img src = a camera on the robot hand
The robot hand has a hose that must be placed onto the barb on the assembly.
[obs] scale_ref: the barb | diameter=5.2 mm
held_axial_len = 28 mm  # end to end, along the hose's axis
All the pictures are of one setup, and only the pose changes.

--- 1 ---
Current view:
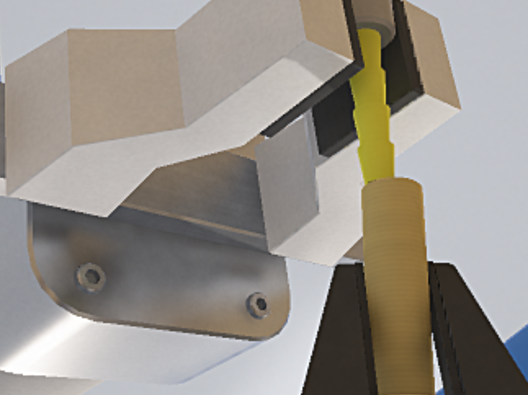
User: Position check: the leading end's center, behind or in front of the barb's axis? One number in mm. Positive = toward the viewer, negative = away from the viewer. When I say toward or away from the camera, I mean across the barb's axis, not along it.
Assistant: 0.3
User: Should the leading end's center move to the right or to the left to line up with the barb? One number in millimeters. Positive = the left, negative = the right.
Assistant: 1.5
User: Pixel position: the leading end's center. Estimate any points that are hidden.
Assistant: (391, 188)
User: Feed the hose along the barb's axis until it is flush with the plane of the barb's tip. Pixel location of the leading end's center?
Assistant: (390, 182)
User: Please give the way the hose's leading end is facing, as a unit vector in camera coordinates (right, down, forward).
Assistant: [-0.02, -0.95, 0.32]
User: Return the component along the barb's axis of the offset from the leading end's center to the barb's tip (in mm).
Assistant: 0.9 mm

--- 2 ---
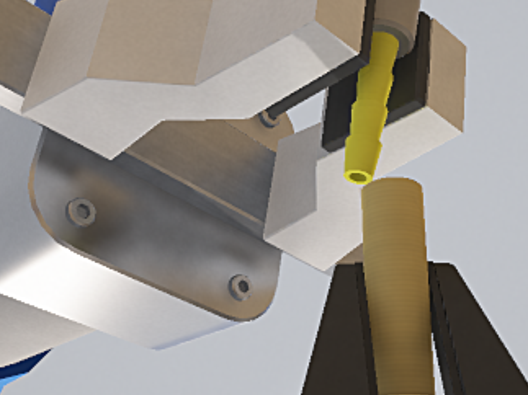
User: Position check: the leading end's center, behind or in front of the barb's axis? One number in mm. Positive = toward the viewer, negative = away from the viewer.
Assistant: 2.4
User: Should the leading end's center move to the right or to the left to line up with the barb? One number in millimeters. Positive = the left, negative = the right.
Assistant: 4.8
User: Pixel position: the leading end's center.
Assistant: (391, 188)
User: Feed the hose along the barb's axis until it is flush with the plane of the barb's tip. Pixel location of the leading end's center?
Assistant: (393, 174)
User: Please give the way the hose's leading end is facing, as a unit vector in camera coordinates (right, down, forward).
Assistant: [-0.02, -0.95, 0.32]
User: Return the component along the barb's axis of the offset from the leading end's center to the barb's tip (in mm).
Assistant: 2.1 mm

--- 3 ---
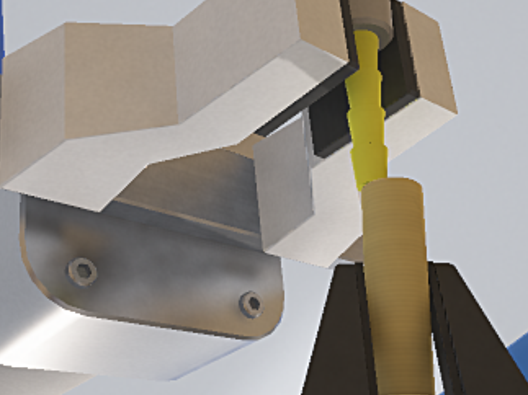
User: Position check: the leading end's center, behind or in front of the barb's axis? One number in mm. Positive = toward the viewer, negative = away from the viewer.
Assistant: -0.3
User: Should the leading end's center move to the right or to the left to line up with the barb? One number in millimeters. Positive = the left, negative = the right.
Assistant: 2.6
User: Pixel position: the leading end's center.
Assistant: (391, 188)
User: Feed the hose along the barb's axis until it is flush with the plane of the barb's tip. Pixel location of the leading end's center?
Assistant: (391, 186)
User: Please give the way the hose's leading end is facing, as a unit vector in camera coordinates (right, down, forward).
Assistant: [-0.02, -0.95, 0.32]
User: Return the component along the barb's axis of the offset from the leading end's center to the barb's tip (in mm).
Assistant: 0.3 mm

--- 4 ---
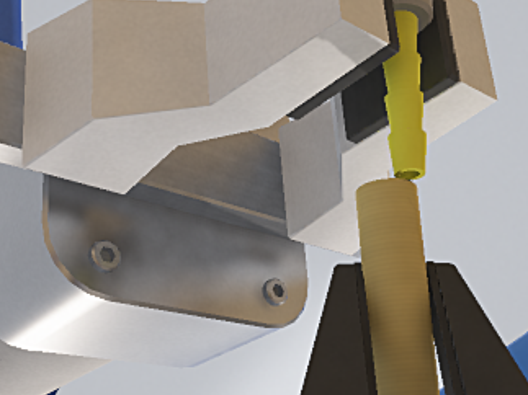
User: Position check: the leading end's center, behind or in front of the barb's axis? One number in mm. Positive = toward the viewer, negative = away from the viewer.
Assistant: -3.2
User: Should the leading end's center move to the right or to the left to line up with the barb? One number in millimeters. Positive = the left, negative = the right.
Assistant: -3.3
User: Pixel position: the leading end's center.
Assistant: (385, 188)
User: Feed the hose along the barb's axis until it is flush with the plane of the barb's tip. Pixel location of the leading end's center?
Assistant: (385, 185)
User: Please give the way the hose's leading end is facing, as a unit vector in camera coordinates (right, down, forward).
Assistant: [-0.08, -0.96, 0.25]
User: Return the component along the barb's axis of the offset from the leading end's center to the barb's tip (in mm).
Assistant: 0.4 mm

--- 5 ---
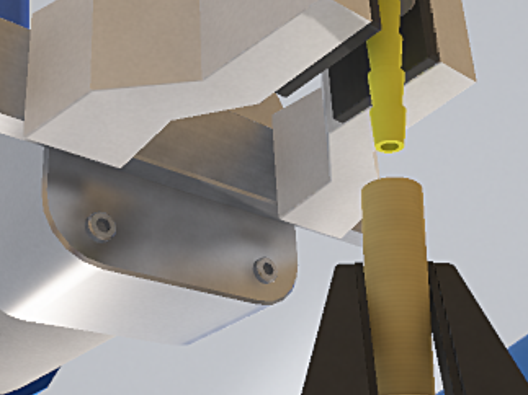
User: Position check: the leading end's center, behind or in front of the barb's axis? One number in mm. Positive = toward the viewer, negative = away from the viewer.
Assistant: 0.0
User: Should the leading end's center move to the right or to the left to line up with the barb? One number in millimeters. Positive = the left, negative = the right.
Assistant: 0.0
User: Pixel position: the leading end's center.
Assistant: (391, 188)
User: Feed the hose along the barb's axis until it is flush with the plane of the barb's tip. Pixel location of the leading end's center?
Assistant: (389, 146)
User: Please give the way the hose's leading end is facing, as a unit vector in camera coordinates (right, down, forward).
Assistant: [-0.02, -0.95, 0.32]
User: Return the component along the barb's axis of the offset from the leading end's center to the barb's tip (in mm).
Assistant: 6.2 mm

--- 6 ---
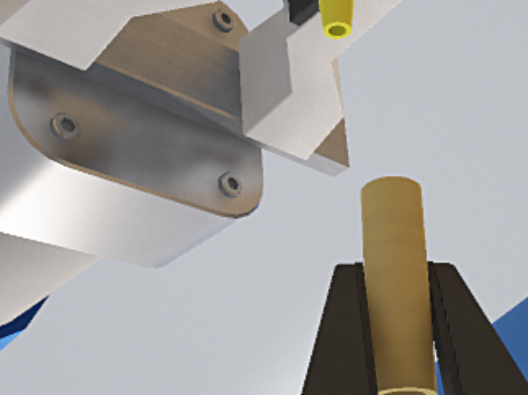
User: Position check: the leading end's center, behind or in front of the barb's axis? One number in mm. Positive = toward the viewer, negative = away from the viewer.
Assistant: -2.6
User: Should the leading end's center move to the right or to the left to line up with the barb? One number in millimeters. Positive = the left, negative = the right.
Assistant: 6.5
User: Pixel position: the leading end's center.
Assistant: (390, 189)
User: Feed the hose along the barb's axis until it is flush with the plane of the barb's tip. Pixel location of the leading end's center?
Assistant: (383, 39)
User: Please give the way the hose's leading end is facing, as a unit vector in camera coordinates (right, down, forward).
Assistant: [-0.03, -0.92, 0.39]
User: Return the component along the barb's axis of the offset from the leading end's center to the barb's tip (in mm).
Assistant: 23.9 mm

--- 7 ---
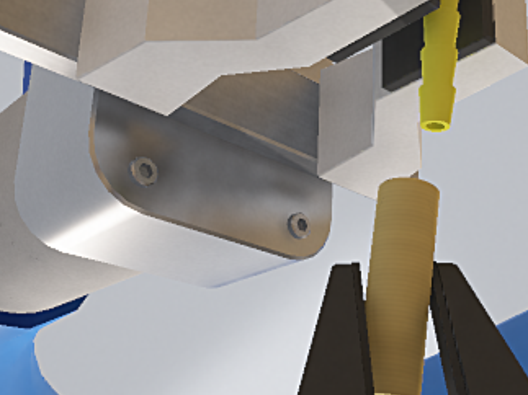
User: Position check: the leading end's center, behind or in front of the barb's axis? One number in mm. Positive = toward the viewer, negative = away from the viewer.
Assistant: 0.4
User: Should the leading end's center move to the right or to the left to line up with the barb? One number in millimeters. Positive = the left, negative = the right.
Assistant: -3.0
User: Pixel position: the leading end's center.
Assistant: (409, 189)
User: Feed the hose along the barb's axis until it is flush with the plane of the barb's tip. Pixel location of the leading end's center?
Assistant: (413, 124)
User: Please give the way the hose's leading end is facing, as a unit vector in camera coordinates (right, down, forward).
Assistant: [0.13, -0.94, 0.31]
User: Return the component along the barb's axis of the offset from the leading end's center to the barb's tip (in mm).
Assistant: 9.4 mm

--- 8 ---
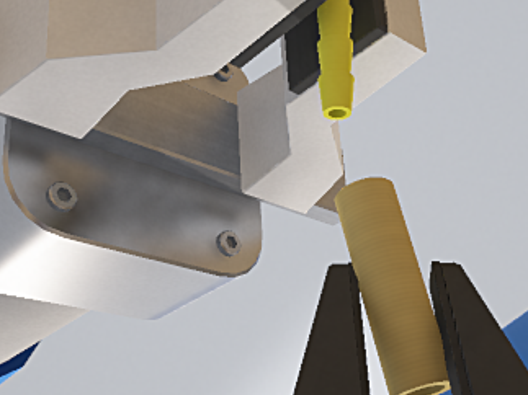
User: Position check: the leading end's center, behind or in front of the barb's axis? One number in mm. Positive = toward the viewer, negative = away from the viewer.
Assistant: 0.4
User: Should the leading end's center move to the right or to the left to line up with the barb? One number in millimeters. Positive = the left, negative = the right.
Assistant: 3.3
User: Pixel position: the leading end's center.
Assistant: (363, 191)
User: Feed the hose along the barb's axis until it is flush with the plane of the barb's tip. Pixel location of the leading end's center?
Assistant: (360, 111)
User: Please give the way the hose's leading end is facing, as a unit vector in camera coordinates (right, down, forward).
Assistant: [-0.25, -0.90, 0.37]
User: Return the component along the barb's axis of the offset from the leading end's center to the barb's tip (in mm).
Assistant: 12.1 mm
